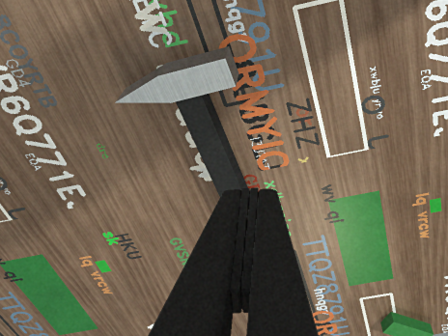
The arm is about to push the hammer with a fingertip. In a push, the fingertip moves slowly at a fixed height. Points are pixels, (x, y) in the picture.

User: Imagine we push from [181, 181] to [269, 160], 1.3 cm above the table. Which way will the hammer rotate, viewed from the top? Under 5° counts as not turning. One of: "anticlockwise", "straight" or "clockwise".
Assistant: anticlockwise
